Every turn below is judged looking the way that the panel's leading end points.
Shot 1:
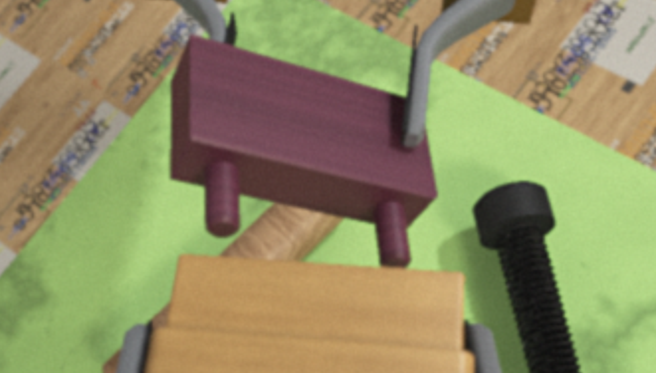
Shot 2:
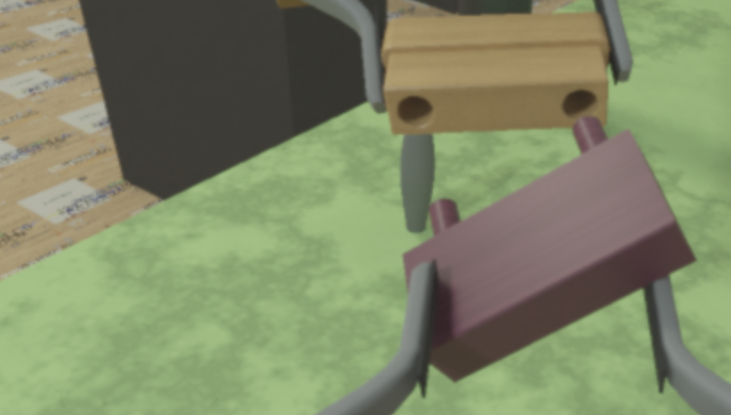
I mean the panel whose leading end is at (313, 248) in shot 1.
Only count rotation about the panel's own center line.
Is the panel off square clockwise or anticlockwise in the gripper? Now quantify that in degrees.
27 deg anticlockwise
